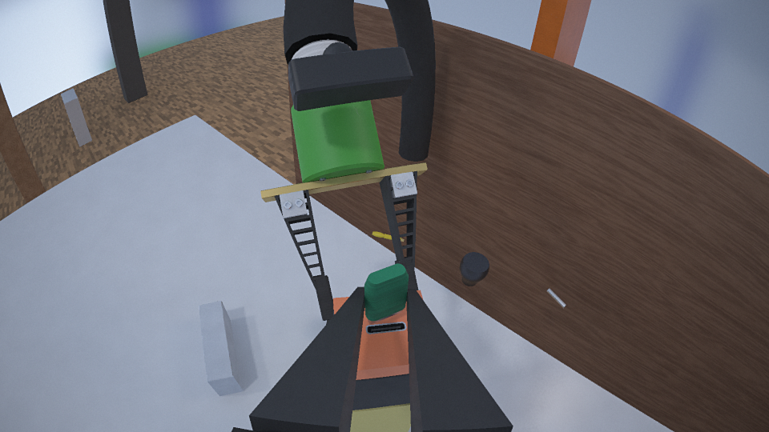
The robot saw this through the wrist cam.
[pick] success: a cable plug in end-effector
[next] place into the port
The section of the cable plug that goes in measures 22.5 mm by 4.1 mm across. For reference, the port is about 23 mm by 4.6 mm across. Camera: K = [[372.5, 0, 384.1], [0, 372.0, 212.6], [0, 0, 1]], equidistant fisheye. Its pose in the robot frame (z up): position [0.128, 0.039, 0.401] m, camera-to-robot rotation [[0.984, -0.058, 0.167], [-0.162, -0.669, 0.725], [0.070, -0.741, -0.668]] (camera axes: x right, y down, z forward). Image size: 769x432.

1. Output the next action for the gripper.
Tilt the cable plug's top 3 degrees right, pivoting on its leading end. Turn it 18 degrees clockwise, as seen from its top. Shift the cable plug 1.5 mm right and 4.2 mm closer to the camera. Then push it straight in.
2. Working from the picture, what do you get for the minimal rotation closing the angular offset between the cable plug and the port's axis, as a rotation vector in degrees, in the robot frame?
[2, 3, 0]
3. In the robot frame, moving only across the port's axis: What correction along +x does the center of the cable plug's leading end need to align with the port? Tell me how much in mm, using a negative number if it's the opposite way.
0.2
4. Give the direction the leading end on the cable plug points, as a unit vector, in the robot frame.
[0.04, -0.04, -1.00]
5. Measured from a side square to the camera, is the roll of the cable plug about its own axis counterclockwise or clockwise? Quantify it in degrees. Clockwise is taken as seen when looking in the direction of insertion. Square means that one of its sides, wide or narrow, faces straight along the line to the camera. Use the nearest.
Counterclockwise, 29 degrees
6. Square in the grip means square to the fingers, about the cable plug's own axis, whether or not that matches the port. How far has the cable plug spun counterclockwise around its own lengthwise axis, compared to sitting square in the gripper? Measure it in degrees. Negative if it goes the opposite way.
29
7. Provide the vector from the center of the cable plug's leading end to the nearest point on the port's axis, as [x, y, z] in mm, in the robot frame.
[0.2, -4.5, 0.0]
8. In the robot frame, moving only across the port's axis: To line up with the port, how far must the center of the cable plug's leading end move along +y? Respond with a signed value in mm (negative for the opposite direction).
-4.5
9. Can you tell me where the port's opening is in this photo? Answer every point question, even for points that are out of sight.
[386, 327]
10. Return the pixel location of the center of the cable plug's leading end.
[385, 315]
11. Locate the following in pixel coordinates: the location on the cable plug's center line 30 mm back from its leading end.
[386, 284]
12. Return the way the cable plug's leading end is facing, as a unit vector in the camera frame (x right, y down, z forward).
[-0.02, 0.76, 0.65]
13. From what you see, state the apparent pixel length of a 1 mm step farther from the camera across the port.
1.4
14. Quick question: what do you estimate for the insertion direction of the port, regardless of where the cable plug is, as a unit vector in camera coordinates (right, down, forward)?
[-0.07, 0.74, 0.67]
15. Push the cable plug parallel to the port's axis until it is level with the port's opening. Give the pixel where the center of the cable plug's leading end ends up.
[384, 321]
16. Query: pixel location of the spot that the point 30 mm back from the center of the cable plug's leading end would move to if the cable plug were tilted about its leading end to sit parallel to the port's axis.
[389, 286]
